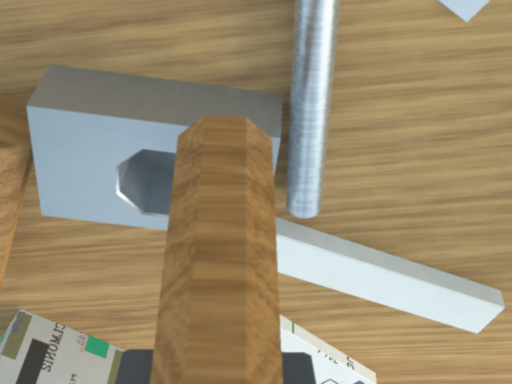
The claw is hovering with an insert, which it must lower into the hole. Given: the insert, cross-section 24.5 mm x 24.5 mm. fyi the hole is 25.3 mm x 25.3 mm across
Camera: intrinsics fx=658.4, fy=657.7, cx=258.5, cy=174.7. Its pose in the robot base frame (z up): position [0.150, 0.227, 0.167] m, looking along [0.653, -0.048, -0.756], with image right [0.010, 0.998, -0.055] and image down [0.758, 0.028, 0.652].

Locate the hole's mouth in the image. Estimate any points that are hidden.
[160, 185]

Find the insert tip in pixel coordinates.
[224, 150]

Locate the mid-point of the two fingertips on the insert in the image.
[217, 360]

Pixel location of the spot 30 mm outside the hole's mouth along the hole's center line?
[141, 260]

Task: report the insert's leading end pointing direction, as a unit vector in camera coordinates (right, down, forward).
[-0.01, -0.69, 0.72]

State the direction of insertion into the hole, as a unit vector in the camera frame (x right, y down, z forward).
[0.06, -0.65, 0.76]

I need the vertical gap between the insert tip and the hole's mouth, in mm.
8.1

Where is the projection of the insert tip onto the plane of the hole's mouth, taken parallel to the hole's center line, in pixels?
[227, 131]

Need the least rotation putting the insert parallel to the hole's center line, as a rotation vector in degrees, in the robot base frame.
[4, -3, 0]

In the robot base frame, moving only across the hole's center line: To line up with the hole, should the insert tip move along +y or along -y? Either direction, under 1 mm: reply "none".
-y

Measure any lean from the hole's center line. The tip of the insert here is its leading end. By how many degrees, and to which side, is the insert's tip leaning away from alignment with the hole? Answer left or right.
5 degrees, left

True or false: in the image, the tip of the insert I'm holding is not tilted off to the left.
False

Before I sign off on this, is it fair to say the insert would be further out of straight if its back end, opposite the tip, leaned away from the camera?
Yes

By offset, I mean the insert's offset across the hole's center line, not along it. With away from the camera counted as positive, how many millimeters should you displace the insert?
24.9 mm

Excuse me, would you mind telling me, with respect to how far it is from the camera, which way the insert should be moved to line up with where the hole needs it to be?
Farther from the camera

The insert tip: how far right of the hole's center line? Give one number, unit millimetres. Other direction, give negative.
+15.6

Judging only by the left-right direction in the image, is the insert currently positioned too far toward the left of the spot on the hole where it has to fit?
No

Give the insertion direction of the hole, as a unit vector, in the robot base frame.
[0.00, 0.00, -1.00]

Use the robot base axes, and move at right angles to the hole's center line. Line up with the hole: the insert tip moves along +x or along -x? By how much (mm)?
20.7 mm +x

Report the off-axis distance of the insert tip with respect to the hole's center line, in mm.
29.4
